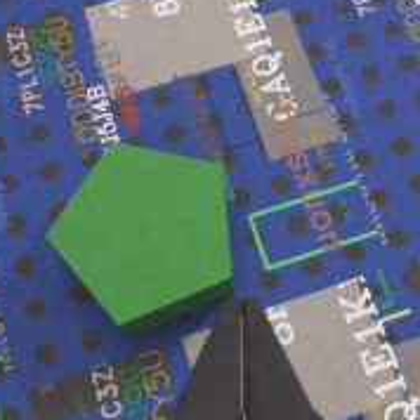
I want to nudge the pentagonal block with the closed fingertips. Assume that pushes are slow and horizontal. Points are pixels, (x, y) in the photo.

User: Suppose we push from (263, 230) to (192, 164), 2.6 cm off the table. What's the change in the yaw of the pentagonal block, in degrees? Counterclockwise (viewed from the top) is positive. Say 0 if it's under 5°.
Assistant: 25
